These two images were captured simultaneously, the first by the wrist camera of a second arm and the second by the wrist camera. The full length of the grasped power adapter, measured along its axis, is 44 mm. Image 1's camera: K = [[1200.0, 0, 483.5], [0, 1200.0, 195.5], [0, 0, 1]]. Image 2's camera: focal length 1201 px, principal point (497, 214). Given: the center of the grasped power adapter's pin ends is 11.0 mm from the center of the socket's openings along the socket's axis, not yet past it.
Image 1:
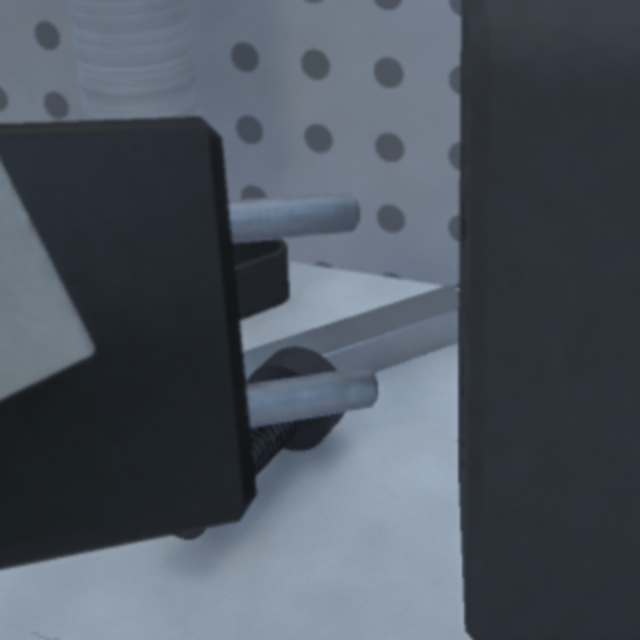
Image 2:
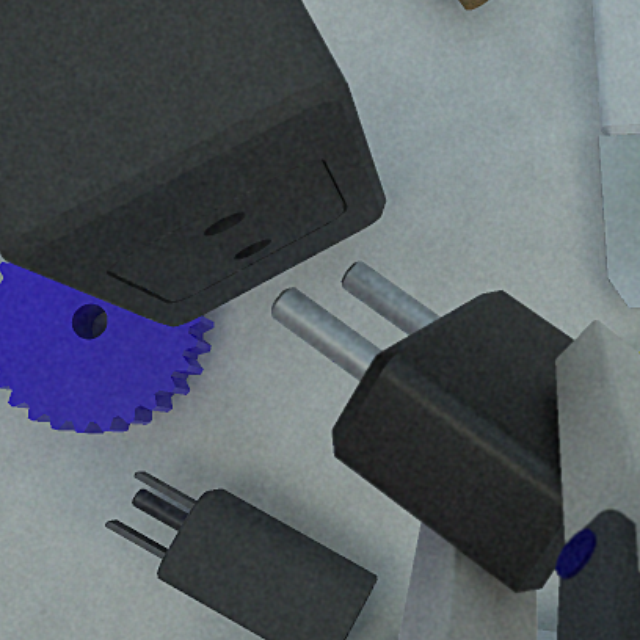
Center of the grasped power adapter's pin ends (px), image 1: (363, 298)
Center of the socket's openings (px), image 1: (463, 302)
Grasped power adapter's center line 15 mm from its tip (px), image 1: (227, 314)
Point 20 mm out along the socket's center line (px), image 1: (287, 303)
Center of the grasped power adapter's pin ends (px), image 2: (317, 285)
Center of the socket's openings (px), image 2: (239, 237)
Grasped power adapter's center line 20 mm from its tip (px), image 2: (444, 377)
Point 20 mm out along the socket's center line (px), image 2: (310, 373)
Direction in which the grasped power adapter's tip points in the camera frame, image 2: [-0.81, -0.55, 0.20]
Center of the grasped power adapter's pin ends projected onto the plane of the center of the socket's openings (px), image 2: (276, 210)
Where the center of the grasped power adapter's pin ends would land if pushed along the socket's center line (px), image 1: (464, 298)

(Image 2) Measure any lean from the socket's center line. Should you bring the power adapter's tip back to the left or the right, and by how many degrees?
The right, 24.7°

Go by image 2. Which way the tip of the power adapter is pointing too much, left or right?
It points too much to the left.

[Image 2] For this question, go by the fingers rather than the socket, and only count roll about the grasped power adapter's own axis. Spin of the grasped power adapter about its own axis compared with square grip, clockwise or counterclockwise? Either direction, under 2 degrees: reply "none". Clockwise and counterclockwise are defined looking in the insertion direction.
Counterclockwise

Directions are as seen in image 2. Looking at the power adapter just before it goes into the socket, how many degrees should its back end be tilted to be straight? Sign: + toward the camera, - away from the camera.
-8.5°

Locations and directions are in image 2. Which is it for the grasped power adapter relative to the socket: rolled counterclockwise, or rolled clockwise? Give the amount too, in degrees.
Counterclockwise, 27.6 degrees

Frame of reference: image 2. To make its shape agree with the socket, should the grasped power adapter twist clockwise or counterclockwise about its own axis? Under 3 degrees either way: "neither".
Clockwise

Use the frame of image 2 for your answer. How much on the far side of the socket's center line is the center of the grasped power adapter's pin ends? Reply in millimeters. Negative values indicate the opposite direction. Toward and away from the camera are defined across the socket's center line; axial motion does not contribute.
-4

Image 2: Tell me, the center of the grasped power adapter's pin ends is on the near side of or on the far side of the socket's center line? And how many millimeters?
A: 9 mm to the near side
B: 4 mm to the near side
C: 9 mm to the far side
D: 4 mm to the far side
B

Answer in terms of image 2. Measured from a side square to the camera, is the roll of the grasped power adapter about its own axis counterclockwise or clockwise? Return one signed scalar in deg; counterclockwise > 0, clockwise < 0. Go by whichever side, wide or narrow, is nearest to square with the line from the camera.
24.2
